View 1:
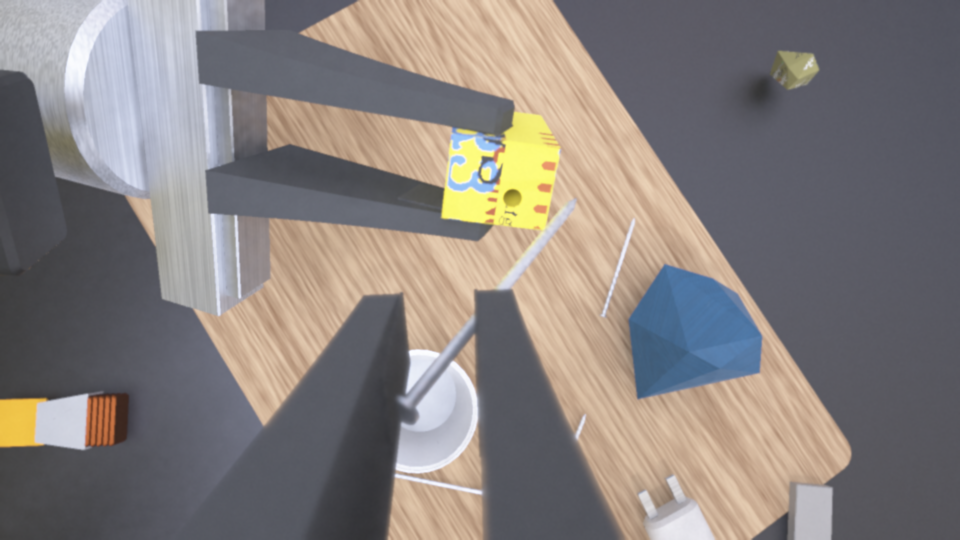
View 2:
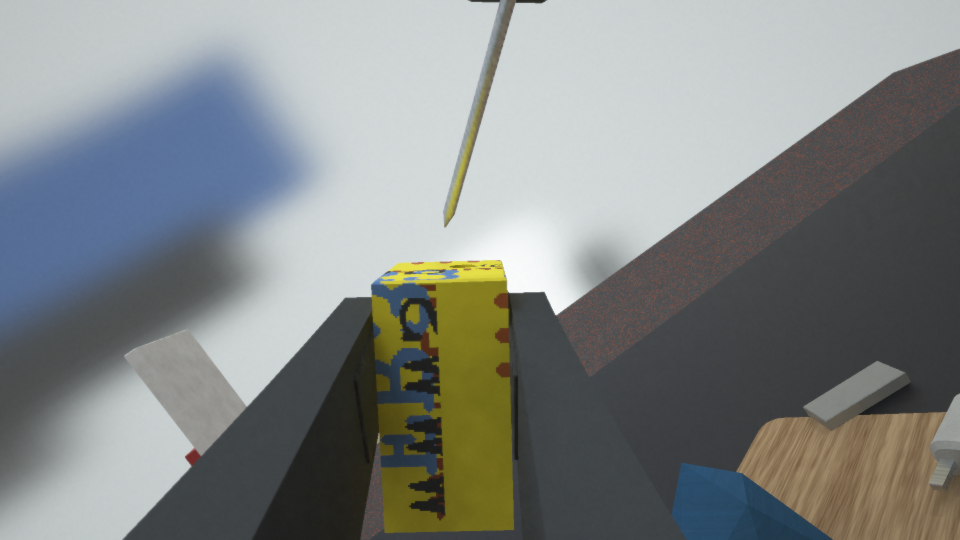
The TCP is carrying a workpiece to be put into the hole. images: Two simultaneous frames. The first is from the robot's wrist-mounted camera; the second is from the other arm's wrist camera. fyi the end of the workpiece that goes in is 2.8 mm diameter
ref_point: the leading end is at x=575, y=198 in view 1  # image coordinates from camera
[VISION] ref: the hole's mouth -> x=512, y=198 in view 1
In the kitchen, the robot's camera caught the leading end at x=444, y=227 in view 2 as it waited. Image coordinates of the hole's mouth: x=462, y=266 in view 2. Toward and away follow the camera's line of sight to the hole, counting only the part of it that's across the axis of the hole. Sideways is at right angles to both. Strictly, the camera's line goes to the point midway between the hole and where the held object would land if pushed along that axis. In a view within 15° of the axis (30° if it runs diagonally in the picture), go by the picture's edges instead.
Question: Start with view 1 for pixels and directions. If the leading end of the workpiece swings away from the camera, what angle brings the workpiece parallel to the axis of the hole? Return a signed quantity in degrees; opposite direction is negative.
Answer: 1
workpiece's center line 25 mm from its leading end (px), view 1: x=533, y=250
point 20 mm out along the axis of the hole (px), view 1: x=518, y=224
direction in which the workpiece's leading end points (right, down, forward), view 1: [0.51, -0.56, 0.65]
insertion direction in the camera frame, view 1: [-0.01, -0.43, 0.90]
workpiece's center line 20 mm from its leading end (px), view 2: x=466, y=149
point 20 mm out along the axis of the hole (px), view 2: x=458, y=167
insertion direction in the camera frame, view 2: [0.03, 0.99, 0.12]
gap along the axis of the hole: 7.3 mm
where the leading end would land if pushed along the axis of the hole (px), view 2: x=446, y=258
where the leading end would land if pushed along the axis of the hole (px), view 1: x=571, y=190

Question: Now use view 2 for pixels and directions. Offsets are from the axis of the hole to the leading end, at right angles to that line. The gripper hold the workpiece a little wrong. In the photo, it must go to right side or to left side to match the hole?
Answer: Right side

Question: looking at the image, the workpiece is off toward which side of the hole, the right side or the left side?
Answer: the left side
